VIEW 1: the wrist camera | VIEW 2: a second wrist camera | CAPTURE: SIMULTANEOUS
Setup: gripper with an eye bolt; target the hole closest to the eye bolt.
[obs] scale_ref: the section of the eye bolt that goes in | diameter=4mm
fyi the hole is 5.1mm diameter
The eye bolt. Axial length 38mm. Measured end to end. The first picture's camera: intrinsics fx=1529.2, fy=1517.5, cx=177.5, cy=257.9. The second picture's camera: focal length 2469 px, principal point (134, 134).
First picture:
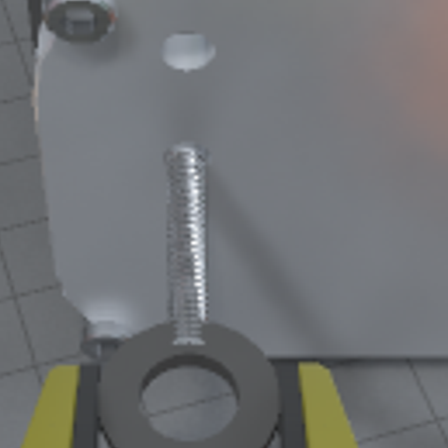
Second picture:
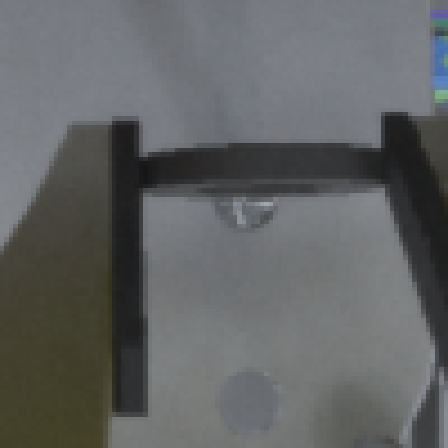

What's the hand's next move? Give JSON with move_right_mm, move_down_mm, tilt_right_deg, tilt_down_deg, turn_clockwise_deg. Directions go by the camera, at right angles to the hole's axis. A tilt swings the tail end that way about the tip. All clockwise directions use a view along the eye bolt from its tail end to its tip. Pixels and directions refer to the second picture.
{"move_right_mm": -0.1, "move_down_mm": -0.2, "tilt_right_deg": 0, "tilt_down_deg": 1, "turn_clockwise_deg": 0}
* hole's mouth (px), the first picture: (187, 159)
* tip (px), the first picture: (186, 158)
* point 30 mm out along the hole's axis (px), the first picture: (188, 407)
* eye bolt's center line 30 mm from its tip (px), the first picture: (189, 410)
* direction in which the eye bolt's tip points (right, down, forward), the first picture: [-0.01, -0.82, 0.58]
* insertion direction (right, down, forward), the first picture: [0.00, -0.81, 0.59]
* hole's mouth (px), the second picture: (244, 199)
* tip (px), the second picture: (246, 201)
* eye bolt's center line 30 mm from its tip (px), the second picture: (264, 171)
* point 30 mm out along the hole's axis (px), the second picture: (265, 174)
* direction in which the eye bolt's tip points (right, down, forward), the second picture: [0.01, 0.10, 1.00]
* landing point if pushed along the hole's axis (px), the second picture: (246, 202)
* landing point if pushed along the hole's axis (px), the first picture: (186, 157)
